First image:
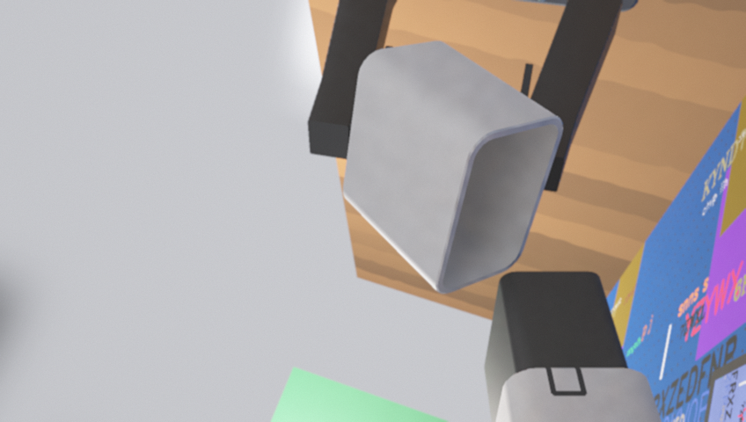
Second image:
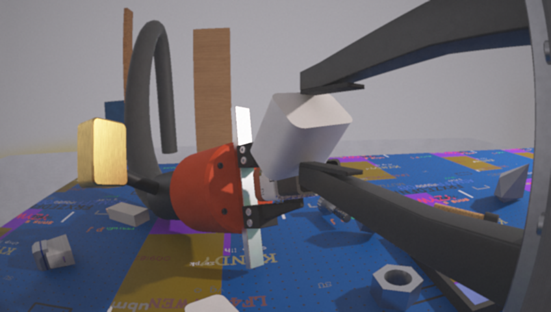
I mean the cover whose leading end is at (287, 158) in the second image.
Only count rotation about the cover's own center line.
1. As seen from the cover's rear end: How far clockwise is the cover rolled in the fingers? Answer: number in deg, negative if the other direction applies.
-9.0

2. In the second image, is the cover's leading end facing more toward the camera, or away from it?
Away

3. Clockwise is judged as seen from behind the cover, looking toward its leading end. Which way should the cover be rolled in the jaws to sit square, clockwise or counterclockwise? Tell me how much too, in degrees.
Clockwise, 9.0 degrees
